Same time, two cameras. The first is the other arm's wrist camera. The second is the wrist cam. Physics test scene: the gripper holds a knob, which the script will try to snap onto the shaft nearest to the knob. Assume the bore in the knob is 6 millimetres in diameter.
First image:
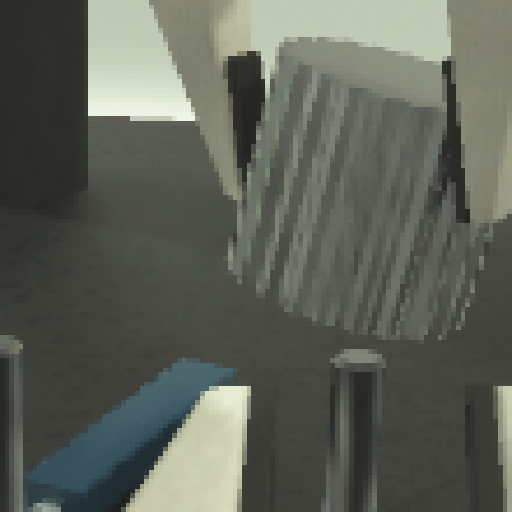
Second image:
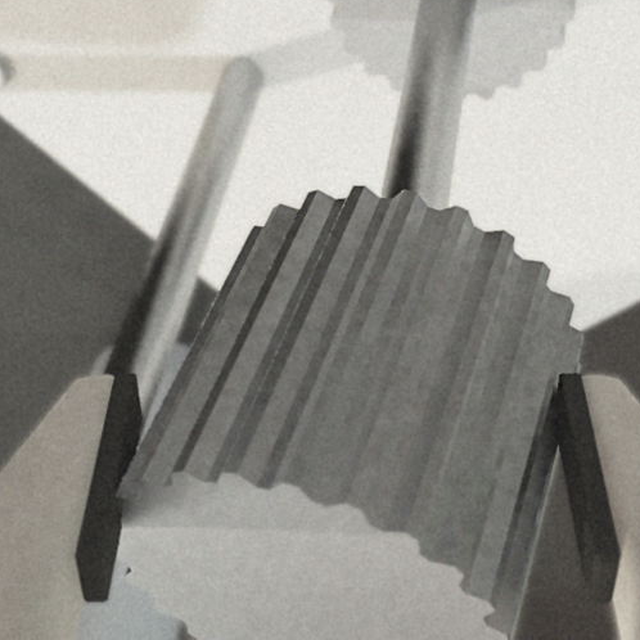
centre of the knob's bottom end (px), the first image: [346, 287]
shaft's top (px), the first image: [360, 356]
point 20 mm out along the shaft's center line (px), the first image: [372, 173]
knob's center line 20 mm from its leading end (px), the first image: [396, 105]
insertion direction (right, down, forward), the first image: [-0.06, 0.95, 0.30]
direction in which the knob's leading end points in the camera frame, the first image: [-0.25, 0.91, 0.32]
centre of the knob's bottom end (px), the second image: [405, 318]
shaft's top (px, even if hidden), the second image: [403, 263]
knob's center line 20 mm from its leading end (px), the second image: [316, 556]
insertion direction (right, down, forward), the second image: [0.14, -0.67, 0.73]
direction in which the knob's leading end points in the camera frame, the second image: [0.30, -0.72, 0.63]
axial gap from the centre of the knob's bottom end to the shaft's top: 8 mm
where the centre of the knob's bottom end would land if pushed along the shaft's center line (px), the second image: [417, 247]
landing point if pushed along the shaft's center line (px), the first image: [342, 357]

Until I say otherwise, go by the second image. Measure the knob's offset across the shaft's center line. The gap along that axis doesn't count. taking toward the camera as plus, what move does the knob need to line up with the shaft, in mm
-2 mm

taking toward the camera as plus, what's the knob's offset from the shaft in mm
+2 mm

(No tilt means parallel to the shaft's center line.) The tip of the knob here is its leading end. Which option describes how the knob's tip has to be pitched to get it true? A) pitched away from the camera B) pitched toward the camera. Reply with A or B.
A

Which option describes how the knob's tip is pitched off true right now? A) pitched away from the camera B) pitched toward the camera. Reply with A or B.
B

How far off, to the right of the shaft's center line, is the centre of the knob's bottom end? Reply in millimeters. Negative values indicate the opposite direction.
+1

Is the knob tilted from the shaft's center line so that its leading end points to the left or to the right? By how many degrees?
right, 9°

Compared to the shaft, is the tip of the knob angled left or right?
Right.
